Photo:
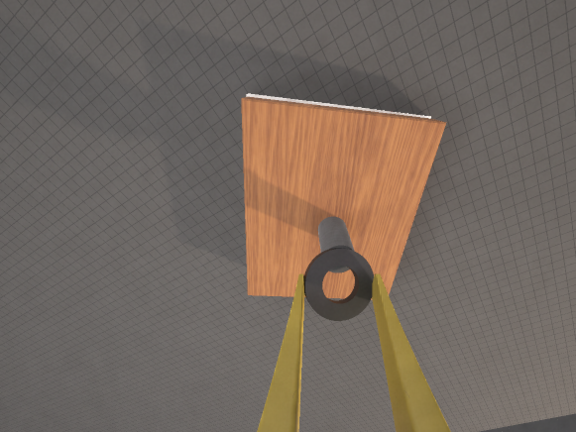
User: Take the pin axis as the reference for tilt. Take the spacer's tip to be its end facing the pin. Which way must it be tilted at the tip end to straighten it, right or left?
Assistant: right

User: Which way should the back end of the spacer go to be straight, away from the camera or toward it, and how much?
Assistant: Away from the camera, 27 degrees.

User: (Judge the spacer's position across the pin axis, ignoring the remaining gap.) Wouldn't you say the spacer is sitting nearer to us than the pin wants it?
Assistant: No

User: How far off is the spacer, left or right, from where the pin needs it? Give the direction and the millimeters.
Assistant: 3.7 mm left

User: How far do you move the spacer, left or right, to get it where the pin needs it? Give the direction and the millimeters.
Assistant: 3.7 mm right

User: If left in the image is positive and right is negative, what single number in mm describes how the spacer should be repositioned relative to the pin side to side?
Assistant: -3.7 mm
